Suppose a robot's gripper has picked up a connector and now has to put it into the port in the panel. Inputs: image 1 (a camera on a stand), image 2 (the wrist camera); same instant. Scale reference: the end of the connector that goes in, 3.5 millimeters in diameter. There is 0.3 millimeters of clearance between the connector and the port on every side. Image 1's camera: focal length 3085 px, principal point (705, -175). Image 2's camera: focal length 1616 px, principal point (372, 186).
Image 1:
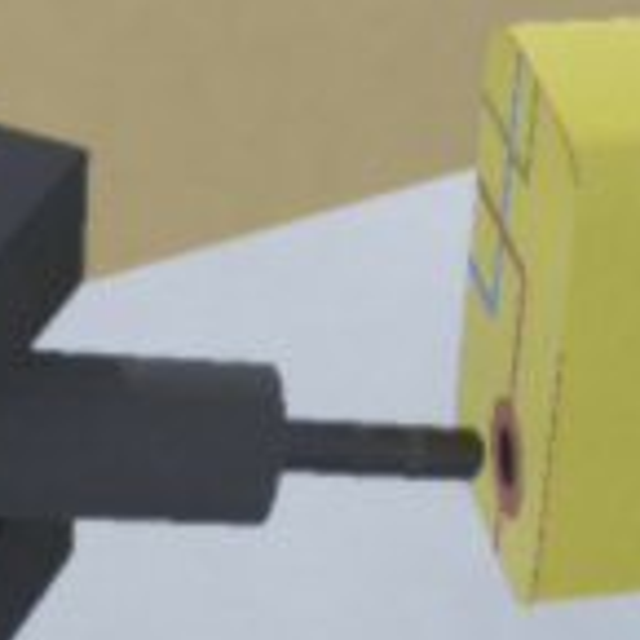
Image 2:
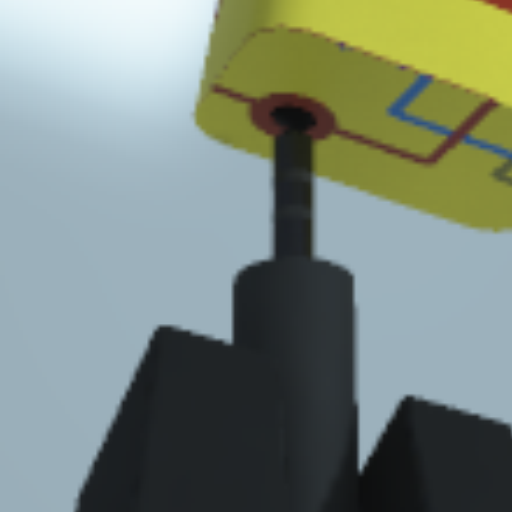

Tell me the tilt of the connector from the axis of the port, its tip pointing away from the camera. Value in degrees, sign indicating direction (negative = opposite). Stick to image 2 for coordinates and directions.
-2
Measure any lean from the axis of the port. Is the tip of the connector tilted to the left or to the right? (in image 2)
The tip is tilted to the left.
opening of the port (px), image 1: (506, 457)
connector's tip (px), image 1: (479, 455)
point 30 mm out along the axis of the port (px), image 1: (28, 502)
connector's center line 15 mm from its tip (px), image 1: (248, 443)
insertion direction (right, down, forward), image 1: [0.95, -0.02, 0.33]
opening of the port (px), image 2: (292, 118)
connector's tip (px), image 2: (293, 135)
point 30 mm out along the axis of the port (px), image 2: (238, 436)
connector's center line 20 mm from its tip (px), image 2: (294, 349)
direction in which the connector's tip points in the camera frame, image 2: [-0.03, -0.89, 0.46]
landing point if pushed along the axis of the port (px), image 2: (296, 118)
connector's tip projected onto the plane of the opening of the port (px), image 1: (506, 452)
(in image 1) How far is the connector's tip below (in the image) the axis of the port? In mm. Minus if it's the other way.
-0.3
